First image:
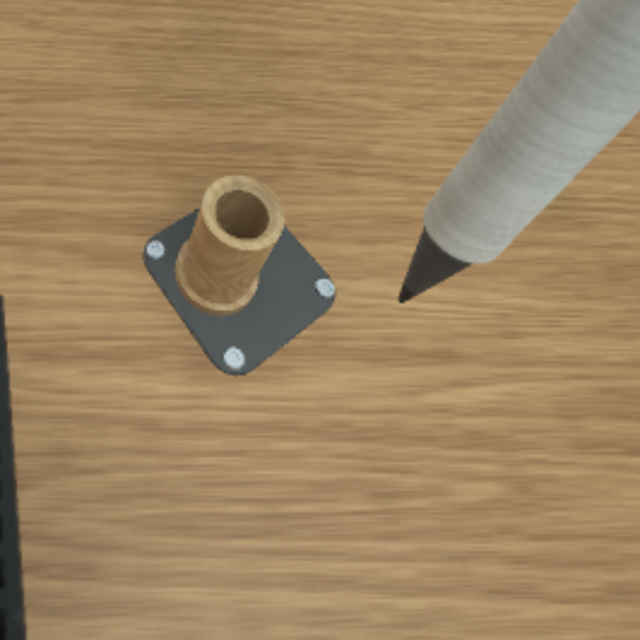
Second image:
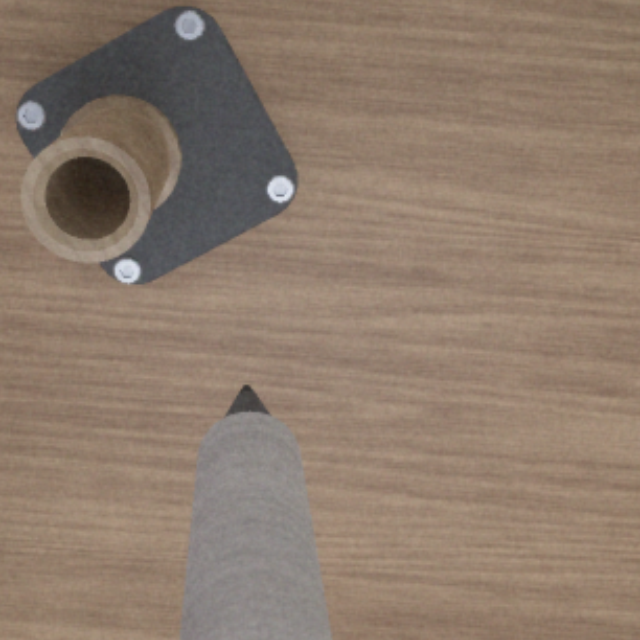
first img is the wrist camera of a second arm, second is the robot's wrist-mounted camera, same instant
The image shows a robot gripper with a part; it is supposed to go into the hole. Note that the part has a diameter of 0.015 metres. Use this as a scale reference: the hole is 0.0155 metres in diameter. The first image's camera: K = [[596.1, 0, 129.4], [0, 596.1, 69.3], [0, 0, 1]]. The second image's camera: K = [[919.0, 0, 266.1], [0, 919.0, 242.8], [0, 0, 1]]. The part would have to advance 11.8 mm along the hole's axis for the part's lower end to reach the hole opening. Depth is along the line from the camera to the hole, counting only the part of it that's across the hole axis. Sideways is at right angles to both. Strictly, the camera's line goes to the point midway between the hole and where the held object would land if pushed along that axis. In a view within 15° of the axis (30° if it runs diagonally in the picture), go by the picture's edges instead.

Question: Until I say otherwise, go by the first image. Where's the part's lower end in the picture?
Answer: (400,300)

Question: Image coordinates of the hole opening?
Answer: (243,211)

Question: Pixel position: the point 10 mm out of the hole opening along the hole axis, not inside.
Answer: (251,192)

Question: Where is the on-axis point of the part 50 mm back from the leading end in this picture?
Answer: (511,170)

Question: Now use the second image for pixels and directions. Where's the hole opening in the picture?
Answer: (85,201)

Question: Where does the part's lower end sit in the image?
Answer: (246,388)

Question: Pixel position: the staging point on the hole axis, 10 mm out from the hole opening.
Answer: (75,214)

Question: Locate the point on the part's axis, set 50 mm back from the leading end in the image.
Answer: (251,527)

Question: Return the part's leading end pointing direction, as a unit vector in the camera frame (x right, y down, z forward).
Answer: [-0.03, -0.19, 0.98]

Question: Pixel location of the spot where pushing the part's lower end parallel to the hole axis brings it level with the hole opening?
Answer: (247,361)

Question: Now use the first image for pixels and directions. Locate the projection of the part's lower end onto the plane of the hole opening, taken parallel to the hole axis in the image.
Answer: (381,317)

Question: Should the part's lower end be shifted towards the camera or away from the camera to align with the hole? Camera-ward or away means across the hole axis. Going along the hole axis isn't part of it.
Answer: Away

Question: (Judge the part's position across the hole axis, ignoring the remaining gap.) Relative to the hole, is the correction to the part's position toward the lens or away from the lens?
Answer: Away from the lens

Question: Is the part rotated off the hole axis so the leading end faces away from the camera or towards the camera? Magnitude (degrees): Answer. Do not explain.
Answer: Towards, 5 degrees

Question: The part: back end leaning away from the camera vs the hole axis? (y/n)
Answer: Yes

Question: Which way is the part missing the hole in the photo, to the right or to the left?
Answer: It's missing it to the right.
